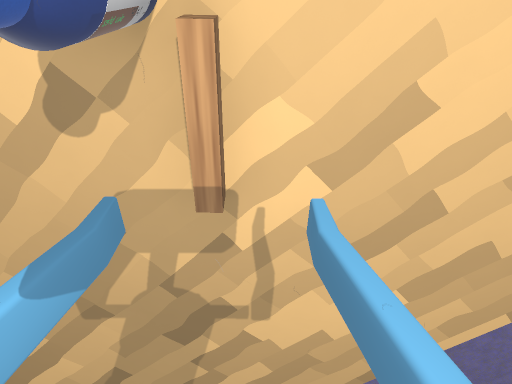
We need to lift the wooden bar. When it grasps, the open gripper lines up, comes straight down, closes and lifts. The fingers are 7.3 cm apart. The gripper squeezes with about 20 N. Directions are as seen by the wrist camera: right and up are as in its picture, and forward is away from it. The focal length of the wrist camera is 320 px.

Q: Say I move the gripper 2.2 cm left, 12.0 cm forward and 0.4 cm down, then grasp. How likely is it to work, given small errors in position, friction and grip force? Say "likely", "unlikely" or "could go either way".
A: could go either way

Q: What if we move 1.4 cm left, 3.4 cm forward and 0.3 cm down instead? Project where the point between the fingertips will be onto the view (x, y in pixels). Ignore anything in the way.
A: (195, 216)

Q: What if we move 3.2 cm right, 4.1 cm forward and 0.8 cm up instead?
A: (285, 195)

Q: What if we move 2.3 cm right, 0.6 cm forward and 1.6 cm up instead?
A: (273, 175)

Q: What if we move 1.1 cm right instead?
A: (243, 216)

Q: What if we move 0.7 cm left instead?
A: (198, 216)

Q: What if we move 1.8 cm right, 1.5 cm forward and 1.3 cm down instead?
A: (260, 242)

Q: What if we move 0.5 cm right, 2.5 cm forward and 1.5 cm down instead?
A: (232, 245)

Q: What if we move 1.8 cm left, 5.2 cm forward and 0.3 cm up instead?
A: (194, 203)
